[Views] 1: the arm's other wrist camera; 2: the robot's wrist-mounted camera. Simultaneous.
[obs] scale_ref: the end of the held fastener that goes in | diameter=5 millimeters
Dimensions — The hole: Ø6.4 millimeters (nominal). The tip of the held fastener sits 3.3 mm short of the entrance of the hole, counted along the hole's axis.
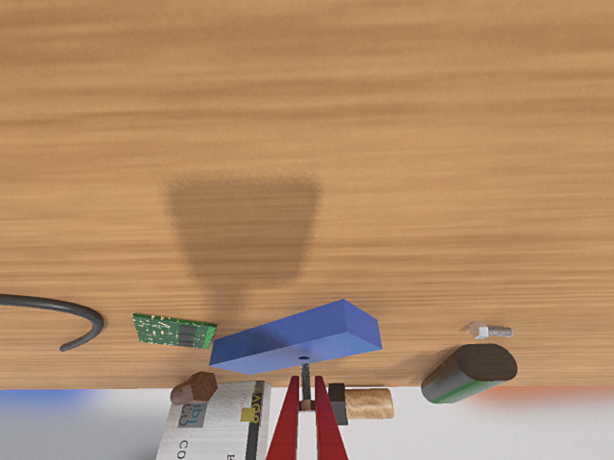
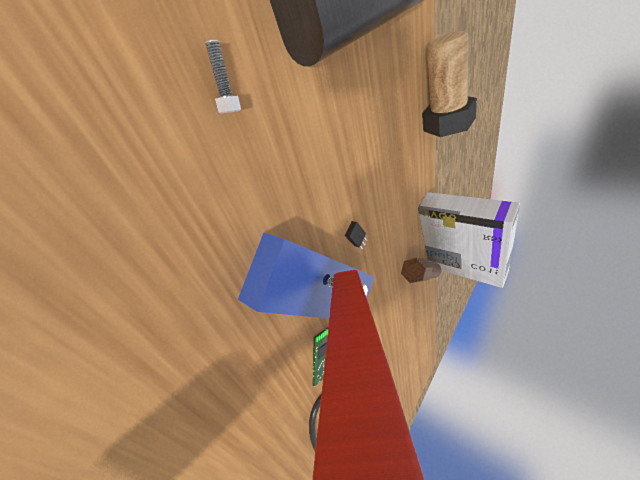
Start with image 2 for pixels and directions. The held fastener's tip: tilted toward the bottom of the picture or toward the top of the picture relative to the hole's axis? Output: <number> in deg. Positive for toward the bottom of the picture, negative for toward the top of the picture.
2.7
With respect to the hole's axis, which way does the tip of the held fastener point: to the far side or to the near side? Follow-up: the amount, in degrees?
1.6° to the far side
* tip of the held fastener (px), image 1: x=305, y=364
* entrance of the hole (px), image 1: x=304, y=358
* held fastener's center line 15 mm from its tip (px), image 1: x=306, y=397
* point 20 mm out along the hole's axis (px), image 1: x=303, y=402
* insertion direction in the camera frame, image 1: [0.00, -0.77, 0.64]
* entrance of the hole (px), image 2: x=326, y=279
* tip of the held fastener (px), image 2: x=329, y=281
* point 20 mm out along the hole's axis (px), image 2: x=357, y=291
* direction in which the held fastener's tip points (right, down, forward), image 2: [-0.75, -0.17, 0.64]
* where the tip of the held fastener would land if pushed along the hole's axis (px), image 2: x=325, y=279
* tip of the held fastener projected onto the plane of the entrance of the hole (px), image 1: x=305, y=357
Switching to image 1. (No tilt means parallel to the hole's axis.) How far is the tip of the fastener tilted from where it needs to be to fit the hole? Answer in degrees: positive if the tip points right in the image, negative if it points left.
-2.9°
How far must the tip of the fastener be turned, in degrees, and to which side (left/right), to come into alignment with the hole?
2.9 degrees, right
